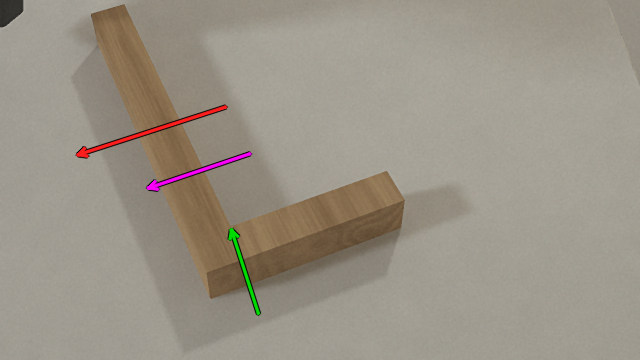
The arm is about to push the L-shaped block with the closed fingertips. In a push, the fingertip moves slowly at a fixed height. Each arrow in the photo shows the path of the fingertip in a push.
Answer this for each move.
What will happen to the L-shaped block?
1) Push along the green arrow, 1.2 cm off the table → It slides along with almost no turn.
